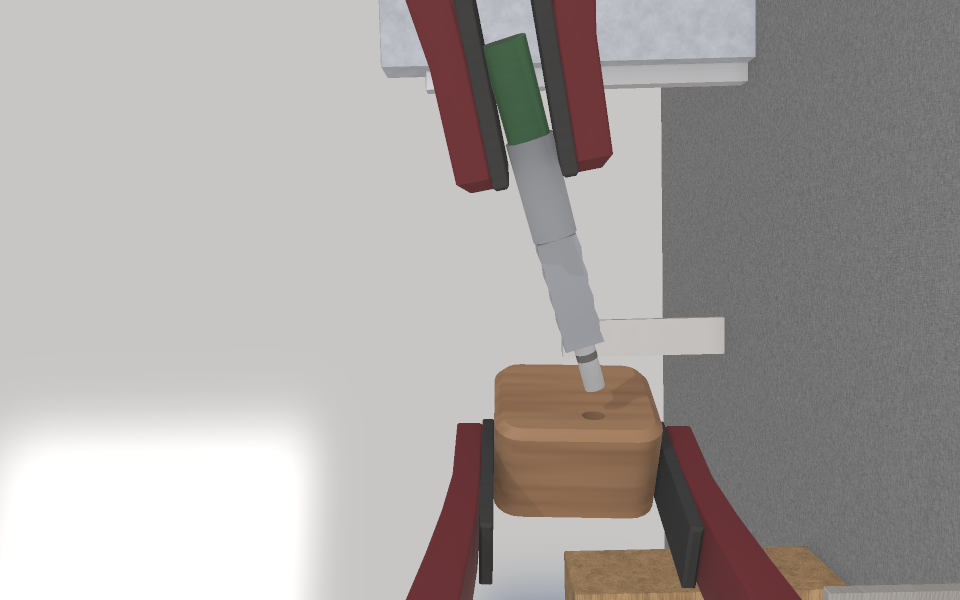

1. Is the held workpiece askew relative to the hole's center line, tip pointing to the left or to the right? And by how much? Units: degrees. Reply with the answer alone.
15° right
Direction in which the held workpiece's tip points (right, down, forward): [0.28, 0.81, 0.51]
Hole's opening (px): x=593, y=415
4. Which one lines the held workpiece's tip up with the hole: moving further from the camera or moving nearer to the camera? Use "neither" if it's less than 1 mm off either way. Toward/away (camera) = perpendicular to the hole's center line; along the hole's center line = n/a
neither
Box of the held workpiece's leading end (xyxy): [585, 383, 605, 392]
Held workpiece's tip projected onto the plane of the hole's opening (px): x=592, y=416
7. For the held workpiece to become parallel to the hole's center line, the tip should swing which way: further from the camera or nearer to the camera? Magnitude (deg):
8° nearer
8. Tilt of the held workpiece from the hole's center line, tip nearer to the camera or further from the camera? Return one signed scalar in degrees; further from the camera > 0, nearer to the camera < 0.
8
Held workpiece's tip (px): x=595, y=387
